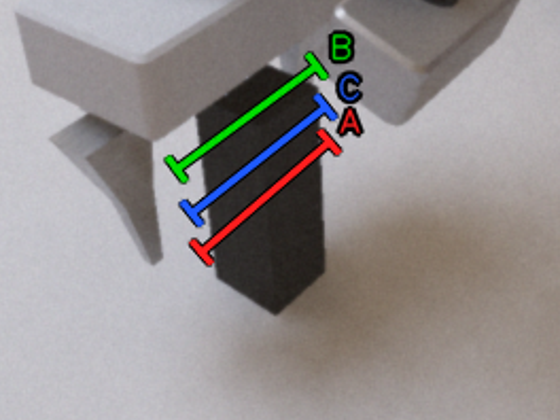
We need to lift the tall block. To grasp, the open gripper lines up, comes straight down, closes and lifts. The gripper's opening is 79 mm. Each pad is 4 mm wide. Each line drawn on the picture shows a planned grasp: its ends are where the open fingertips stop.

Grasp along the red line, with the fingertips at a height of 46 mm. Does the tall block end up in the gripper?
Yes.
